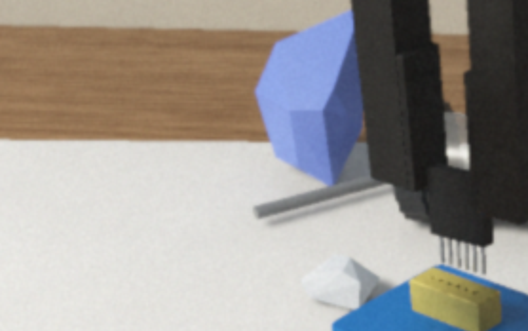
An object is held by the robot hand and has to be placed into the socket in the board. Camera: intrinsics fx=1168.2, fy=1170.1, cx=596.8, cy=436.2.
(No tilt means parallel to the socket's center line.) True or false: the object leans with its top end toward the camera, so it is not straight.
False
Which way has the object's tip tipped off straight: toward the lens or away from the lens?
Toward the lens, by 6.4°.
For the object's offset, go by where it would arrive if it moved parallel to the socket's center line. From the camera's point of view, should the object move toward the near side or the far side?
Toward the near side.
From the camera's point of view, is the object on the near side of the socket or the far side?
The far side.
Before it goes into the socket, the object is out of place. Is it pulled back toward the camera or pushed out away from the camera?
Pushed out
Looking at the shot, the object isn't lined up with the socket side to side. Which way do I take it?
Left
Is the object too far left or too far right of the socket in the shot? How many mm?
Right, 2.3 mm
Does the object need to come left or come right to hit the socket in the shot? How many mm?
Left, 2.3 mm
